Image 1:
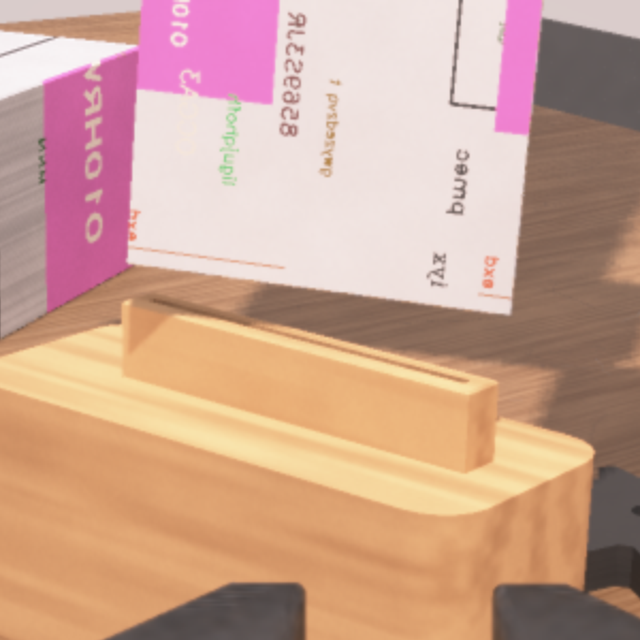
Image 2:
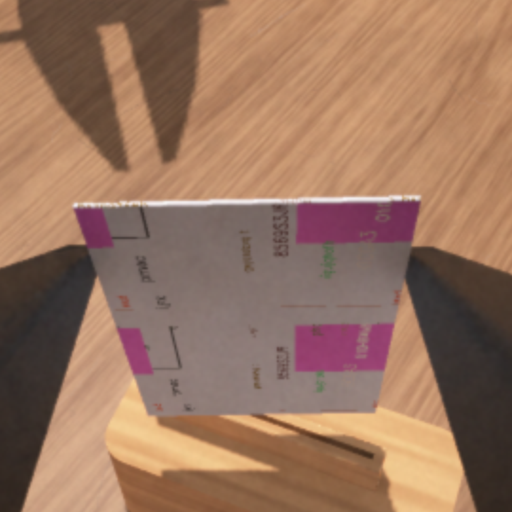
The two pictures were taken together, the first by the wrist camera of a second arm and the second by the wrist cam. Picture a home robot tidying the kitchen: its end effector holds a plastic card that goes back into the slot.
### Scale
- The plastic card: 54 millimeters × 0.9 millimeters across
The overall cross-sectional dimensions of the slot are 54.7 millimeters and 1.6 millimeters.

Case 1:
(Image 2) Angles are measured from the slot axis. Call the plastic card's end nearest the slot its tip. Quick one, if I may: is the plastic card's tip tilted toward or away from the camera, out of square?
Away

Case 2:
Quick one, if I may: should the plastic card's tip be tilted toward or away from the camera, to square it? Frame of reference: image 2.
Toward

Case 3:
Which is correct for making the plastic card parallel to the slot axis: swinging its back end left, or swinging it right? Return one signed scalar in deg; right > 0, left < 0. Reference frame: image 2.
1

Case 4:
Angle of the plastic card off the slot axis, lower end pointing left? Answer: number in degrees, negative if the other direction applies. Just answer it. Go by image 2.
-1

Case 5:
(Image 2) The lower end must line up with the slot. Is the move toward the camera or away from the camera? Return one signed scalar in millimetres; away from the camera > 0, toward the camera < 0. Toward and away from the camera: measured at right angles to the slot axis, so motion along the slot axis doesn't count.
2.0

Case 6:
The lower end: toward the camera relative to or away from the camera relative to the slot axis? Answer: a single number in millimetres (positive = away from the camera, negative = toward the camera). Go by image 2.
-2.0

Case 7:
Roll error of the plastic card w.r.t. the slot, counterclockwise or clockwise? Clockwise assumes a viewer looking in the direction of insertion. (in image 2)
counterclockwise

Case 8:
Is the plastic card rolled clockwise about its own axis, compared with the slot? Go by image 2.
no
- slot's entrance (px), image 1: (302, 339)
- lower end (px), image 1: (315, 289)
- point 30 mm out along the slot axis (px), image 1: (308, 119)
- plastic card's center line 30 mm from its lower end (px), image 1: (333, 64)
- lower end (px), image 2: (261, 413)
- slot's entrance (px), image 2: (265, 418)
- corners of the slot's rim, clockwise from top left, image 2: (168, 380), (371, 452), (369, 458), (165, 386)
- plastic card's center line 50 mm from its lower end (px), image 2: (254, 312)
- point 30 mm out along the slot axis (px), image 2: (265, 354)
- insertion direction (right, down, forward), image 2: [0.01, 0.63, 0.78]
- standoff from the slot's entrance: 6.6 mm
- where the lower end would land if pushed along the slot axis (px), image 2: (261, 425)
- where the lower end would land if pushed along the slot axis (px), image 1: (314, 335)

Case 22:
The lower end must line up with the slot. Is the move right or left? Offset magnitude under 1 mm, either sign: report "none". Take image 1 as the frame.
left
